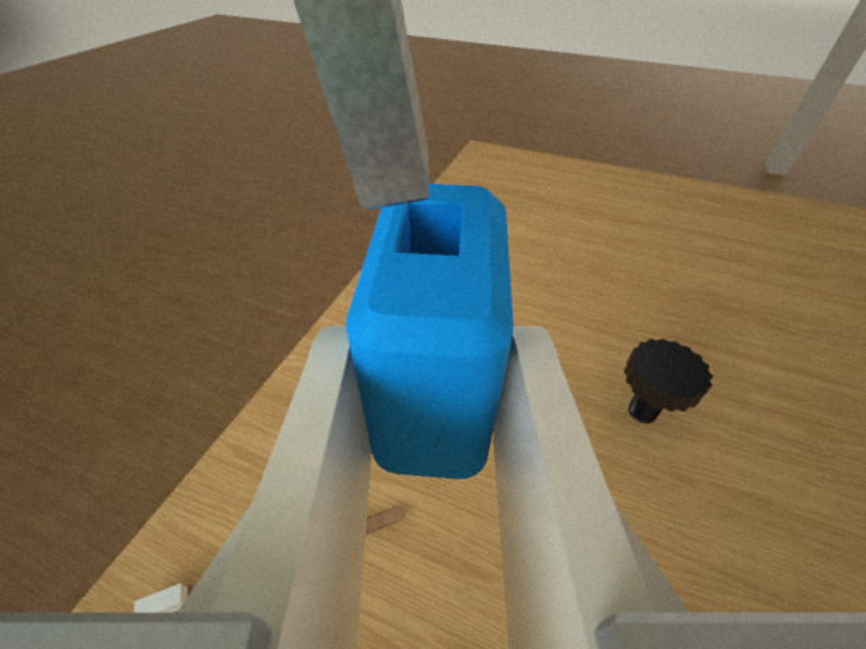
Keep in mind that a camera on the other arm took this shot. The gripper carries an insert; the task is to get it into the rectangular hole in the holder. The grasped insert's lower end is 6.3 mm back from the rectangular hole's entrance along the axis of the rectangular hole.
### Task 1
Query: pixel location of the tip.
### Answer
[398, 181]
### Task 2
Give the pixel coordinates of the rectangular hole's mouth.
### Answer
[431, 225]
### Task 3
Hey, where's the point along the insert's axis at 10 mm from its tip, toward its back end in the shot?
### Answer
[371, 69]
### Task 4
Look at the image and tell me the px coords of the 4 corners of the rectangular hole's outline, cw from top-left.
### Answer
[408, 200], [462, 203], [459, 254], [396, 250]
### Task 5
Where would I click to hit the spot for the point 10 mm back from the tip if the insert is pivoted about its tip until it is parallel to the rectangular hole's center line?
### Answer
[391, 67]
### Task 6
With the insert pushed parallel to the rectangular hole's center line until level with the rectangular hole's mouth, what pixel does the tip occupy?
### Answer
[401, 235]
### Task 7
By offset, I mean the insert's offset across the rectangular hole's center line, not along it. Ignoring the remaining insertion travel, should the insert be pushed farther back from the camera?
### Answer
Yes.
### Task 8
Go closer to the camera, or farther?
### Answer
Farther.
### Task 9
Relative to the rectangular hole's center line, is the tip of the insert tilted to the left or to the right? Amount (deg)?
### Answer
10 degrees right
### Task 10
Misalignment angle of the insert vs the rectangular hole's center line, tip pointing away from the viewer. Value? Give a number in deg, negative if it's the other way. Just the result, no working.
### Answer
0
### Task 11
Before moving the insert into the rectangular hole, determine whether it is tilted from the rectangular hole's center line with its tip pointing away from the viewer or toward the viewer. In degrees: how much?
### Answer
0 degrees
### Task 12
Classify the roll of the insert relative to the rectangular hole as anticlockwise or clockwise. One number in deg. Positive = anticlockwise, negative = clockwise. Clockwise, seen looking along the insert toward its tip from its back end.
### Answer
6
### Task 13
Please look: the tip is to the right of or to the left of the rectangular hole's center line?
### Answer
left
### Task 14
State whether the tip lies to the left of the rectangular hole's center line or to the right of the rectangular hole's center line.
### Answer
left
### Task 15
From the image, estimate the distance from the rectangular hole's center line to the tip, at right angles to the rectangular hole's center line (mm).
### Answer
3.8
